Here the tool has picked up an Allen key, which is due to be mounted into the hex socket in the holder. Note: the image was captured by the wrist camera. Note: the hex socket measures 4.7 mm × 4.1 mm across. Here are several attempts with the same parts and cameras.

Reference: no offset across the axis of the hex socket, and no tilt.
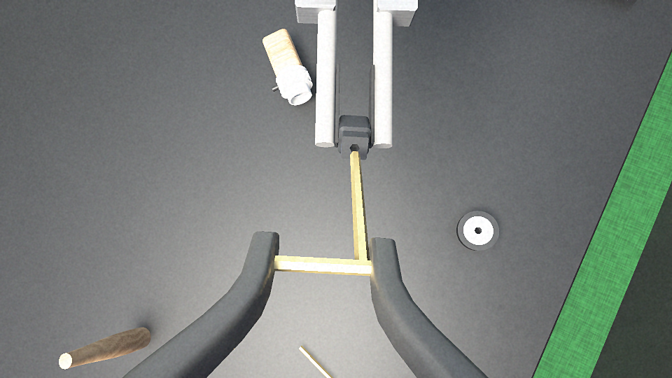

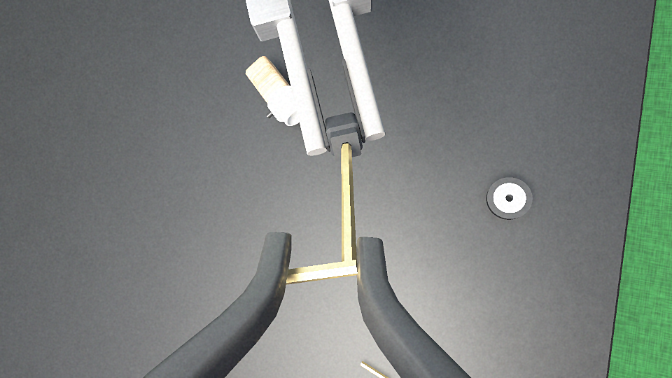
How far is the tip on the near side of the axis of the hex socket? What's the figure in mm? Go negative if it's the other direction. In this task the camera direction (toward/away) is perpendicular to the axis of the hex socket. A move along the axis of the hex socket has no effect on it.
0
